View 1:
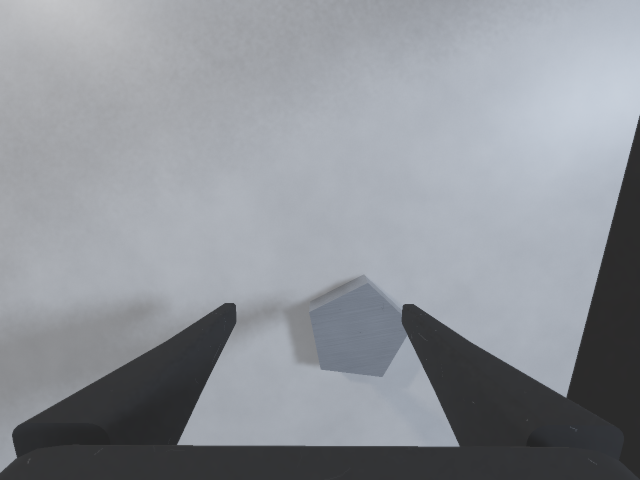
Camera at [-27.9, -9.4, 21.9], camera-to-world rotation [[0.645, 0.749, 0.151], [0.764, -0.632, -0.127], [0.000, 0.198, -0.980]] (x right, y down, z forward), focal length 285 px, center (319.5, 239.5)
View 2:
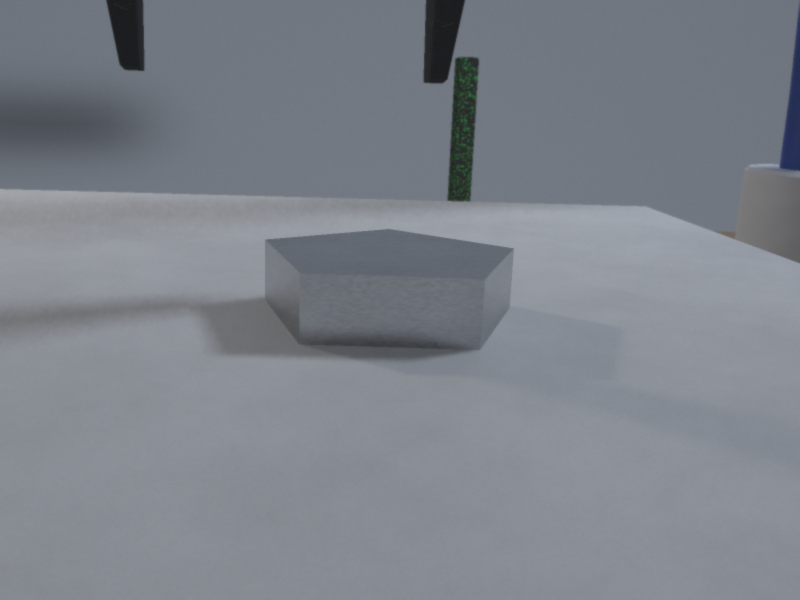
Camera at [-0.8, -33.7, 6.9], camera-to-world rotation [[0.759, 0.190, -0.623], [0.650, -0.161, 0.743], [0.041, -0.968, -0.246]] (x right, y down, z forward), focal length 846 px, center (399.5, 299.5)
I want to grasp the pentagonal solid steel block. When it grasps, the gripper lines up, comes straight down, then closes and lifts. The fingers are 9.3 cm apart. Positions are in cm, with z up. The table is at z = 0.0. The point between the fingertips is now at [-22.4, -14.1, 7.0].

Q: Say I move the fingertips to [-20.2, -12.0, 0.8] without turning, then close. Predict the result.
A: It slips out as the fingers close.

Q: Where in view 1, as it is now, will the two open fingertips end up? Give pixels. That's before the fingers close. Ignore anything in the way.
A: [298, 280] and [418, 281]

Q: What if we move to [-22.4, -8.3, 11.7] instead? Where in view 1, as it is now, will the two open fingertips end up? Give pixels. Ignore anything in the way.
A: [313, 275] and [562, 276]

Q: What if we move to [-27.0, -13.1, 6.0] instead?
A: [199, 237] and [362, 238]

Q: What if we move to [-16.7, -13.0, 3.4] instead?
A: [317, 337] and [448, 338]

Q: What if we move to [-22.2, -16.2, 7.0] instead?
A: [213, 337] and [375, 337]
